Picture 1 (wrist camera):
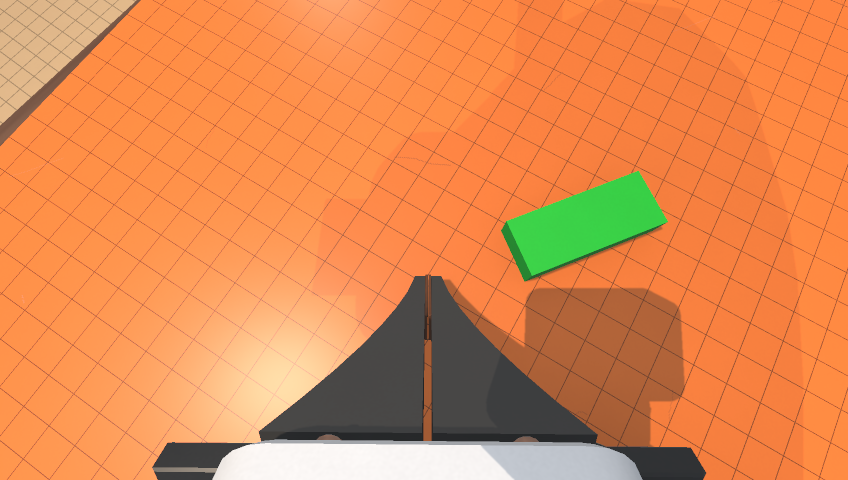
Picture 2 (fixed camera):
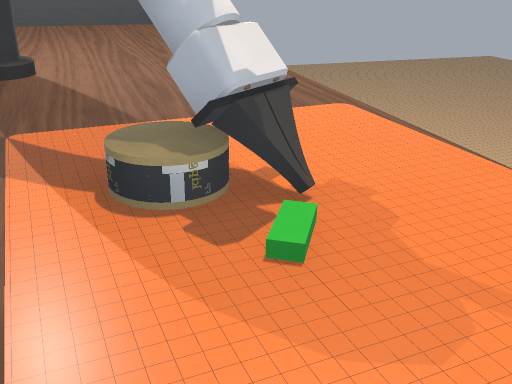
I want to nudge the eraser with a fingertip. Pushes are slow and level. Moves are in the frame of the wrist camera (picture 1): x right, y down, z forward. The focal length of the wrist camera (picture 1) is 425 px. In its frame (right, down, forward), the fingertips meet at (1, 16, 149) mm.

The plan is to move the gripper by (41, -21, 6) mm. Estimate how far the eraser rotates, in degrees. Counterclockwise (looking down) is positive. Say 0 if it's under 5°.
-8

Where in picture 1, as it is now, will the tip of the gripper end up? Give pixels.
(541, 226)

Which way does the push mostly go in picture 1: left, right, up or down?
right
